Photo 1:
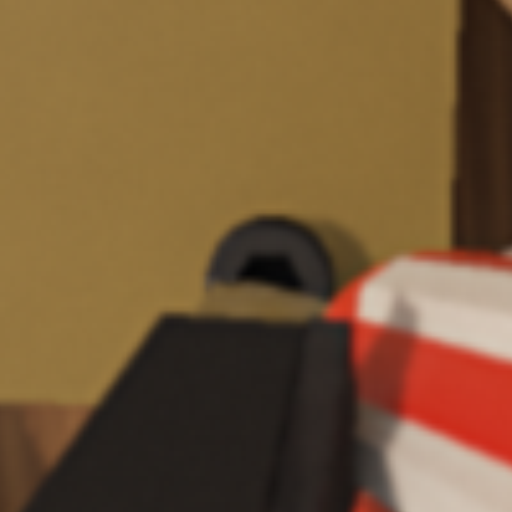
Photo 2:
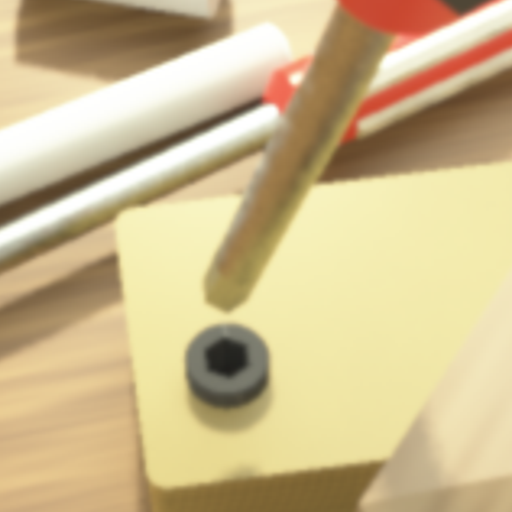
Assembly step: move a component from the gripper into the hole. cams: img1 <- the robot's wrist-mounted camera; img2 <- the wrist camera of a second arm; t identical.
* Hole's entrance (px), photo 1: (268, 286)
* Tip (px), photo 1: (229, 315)
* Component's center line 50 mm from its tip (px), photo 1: (349, 361)
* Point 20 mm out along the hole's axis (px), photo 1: (246, 347)
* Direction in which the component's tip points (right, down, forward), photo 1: [-0.25, 0.07, 0.97]
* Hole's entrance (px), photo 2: (227, 357)
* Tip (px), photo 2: (224, 291)
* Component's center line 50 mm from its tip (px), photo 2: (327, 96)
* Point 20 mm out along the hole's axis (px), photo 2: (221, 266)
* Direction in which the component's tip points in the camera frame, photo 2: [-0.21, 0.24, 0.95]
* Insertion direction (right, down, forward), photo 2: [0.01, 0.44, 0.90]
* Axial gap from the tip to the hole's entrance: 11 mm
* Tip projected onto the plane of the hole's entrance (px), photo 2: (227, 342)
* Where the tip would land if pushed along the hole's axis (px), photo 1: (243, 282)
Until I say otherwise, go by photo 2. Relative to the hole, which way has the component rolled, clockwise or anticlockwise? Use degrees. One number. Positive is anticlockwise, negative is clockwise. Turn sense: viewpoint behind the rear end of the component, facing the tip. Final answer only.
-1
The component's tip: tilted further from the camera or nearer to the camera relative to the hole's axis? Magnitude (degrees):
Further, 13°
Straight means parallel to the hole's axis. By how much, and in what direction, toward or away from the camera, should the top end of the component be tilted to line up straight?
13° away from the camera
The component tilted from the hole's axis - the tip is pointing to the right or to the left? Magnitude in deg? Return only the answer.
Left, 12°
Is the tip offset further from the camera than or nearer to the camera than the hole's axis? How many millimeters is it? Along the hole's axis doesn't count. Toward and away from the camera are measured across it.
Further, 2 mm
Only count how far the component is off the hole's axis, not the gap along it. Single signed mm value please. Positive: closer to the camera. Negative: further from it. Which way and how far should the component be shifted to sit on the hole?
2
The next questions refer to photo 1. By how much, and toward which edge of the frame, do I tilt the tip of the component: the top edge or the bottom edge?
11° toward the top edge
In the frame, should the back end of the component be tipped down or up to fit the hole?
down
